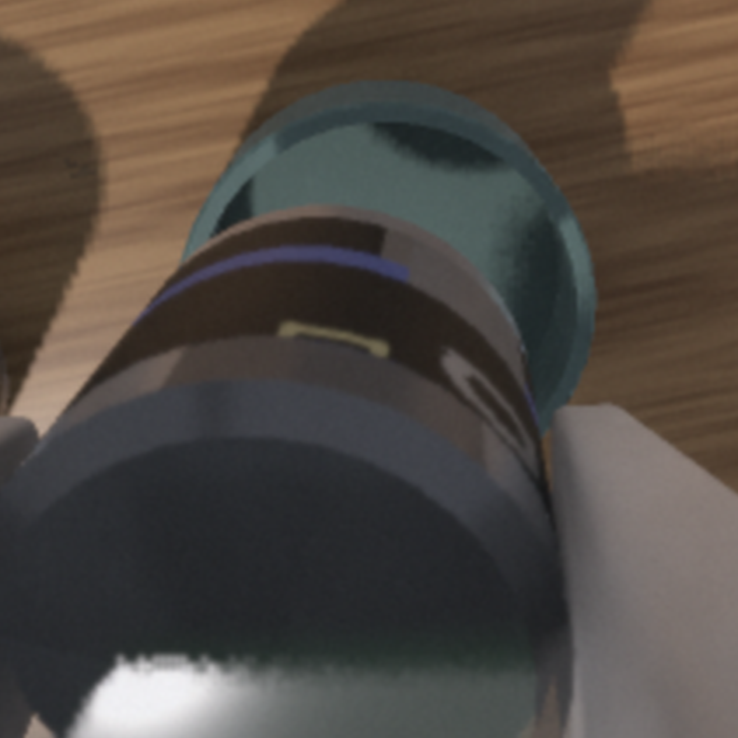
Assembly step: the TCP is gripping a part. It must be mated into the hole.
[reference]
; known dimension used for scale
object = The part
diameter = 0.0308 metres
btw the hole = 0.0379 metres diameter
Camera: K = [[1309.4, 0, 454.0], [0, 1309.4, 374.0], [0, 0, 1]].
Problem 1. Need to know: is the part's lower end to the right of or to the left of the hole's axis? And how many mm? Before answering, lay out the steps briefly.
Leading end at [334, 393], hole at [388, 314]
Gap along the axis ≈ 28.5 mm
Pushed straight in, it lands at [342, 297]
Its miss has a component of 46.3 px to the left
Scale that way ≈ 10.12 px/mm
Offset = 46.3 / 10.12 = 4.6 mm
=> 4.6 mm left

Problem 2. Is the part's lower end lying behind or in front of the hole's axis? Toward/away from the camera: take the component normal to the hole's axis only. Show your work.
Leading end at [334, 393], hole at [388, 314]
Gap along the axis ≈ 28.5 mm
Pushed straight in, it lands at [342, 297]
Its miss has a component of 15.8 px toward the viewer
Scale that way ≈ 9.74 px/mm
Offset = 15.8 / 9.74 = 1.6 mm
=> in front

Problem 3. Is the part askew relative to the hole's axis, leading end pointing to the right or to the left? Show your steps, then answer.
Leading end at [334, 393]
30 mm back along its center line: [287, 575]
If it were straight, that would be at [318, 570]
The difference has a component of 31.4 px to the left
At about 17.8 px/mm, that's 31.4 / 17.8 = 1.8 mm
Its rear end leans asin(1.8 / 30) = 3° that way, so its leading end points to the right
=> right
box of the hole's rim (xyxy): [196, 123, 576, 488]
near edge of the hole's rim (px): [393, 122]
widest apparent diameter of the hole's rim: 381 px
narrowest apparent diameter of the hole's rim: 364 px
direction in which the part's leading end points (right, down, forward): [0.00, -0.33, 0.94]
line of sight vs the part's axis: 21°
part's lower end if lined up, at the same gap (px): [392, 414]
